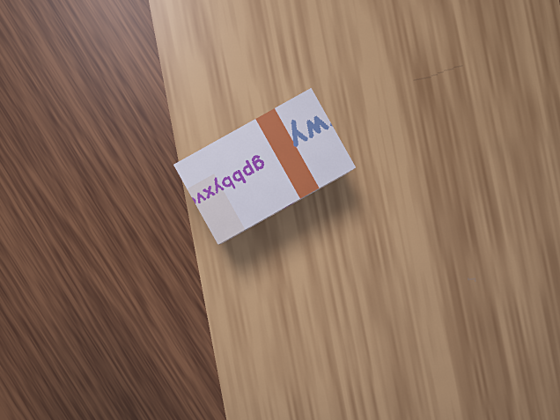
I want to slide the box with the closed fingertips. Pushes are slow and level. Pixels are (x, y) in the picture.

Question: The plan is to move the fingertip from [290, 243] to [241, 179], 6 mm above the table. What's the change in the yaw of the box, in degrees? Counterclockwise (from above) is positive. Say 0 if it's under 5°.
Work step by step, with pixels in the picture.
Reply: In the picture, it goes mostly up.
The center of mass is at [263, 169].
The push's line passes left of the center of mass.
Pushing up, left of the center of mass, turns it clockwise.
Answer: -25
